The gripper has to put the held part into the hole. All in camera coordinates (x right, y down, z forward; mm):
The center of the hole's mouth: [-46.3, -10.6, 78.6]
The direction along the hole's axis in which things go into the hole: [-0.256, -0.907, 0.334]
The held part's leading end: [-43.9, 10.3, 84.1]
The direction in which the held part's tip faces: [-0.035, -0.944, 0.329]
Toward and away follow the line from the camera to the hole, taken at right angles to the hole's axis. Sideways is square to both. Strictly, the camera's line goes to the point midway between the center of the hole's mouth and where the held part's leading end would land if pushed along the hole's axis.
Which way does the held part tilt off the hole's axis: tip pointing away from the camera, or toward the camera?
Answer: Toward
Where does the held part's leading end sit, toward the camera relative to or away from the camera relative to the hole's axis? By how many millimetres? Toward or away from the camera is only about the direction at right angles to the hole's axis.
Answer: Away, 12.1 mm
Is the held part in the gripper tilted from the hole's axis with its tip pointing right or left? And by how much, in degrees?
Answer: Right, 11 degrees
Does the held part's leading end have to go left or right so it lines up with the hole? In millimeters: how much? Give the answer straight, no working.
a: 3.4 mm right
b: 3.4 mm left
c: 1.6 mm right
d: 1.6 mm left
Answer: b
